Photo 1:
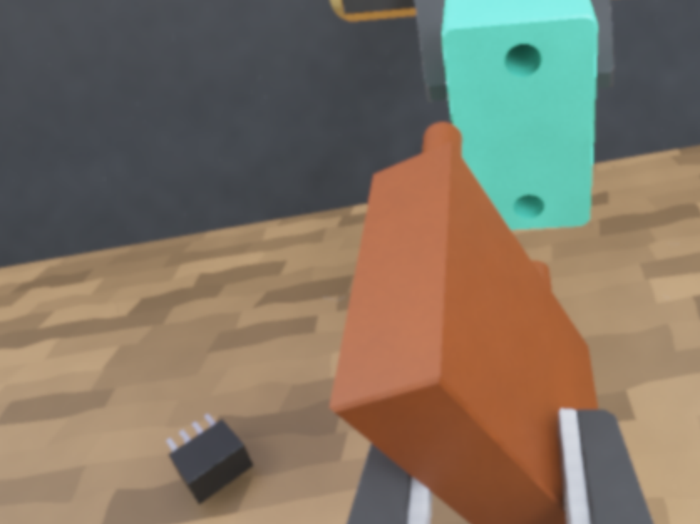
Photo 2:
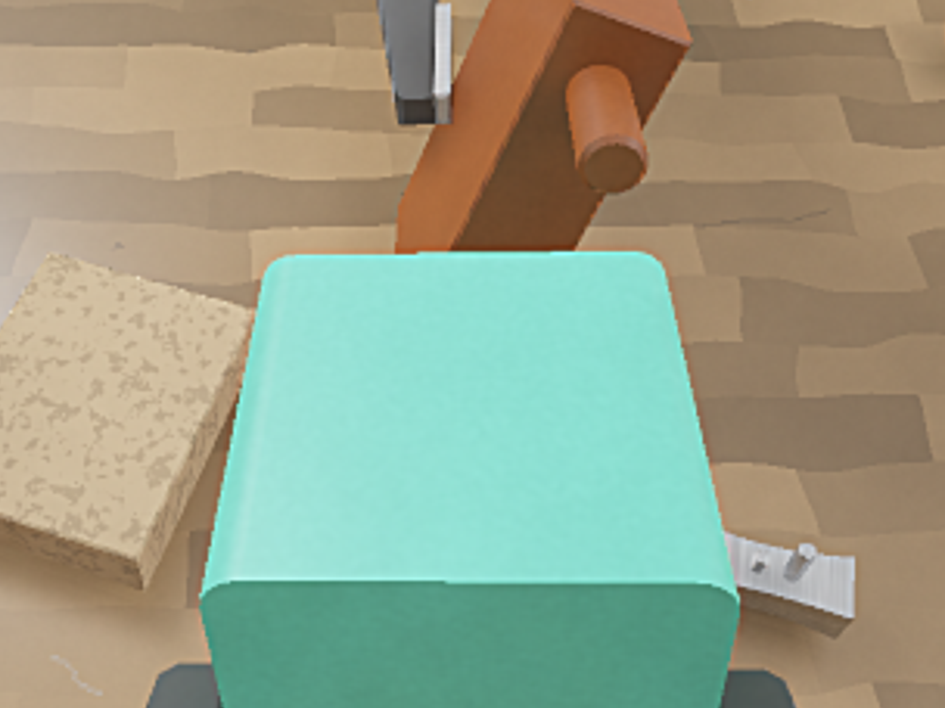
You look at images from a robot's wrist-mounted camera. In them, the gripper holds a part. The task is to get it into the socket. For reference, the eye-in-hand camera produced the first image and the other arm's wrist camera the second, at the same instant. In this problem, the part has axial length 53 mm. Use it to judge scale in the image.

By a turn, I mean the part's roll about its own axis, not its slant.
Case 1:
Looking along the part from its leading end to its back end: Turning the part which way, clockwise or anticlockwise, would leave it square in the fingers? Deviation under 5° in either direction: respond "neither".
anticlockwise
